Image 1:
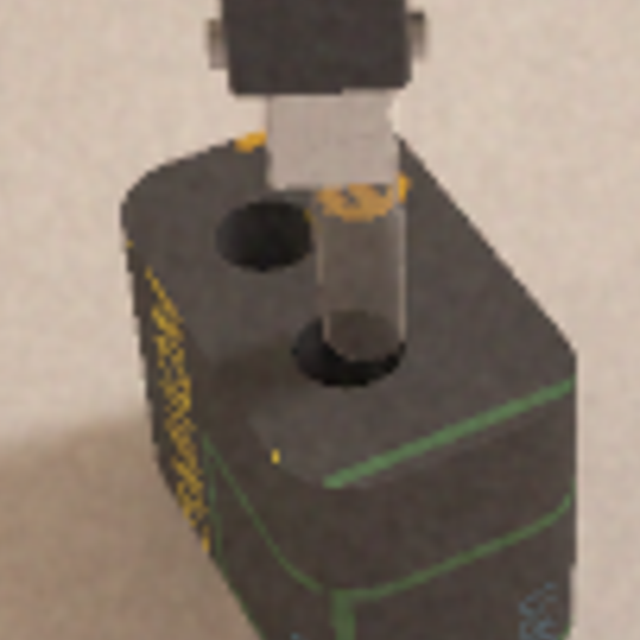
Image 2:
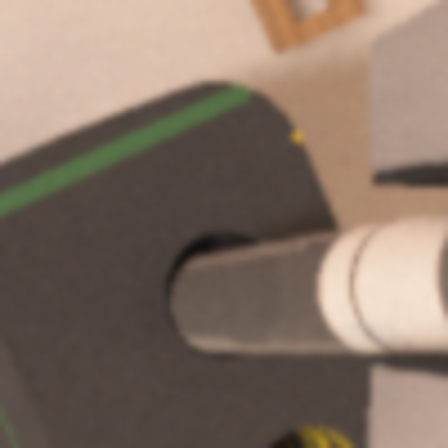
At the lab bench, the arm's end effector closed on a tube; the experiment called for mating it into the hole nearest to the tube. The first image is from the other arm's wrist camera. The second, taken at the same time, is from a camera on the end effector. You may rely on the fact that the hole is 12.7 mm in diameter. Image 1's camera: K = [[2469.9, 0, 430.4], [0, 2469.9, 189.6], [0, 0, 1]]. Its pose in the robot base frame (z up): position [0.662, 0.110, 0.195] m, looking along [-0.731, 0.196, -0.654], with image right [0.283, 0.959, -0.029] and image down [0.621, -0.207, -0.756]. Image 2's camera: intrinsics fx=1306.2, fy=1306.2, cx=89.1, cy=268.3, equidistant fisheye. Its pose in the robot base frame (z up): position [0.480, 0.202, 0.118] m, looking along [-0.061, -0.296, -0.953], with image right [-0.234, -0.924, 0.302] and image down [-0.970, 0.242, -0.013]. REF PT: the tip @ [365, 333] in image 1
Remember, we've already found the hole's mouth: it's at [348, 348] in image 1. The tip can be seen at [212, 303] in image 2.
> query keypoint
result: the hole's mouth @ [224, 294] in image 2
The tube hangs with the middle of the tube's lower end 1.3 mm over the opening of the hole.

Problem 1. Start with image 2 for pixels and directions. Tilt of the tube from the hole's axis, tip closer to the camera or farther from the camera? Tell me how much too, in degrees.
Farther, 0.1°
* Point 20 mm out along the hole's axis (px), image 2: [318, 295]
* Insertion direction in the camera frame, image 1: [0.03, 0.76, 0.65]
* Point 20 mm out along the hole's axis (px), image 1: [339, 216]
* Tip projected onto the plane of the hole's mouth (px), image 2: [207, 303]
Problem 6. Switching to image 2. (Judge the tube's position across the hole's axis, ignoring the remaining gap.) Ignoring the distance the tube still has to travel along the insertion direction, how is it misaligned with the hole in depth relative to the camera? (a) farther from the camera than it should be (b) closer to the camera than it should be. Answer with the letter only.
b
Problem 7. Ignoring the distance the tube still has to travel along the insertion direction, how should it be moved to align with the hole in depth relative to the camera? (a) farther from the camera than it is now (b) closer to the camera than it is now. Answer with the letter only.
a
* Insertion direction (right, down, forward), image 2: [-0.30, 0.01, 0.95]
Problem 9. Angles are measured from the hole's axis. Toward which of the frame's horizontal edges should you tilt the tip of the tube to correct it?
Toward the top edge
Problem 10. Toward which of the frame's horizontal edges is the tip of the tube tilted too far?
Toward the bottom edge
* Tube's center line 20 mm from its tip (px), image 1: [356, 206]
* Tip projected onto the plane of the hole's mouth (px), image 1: [365, 342]
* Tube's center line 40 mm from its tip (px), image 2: [434, 284]
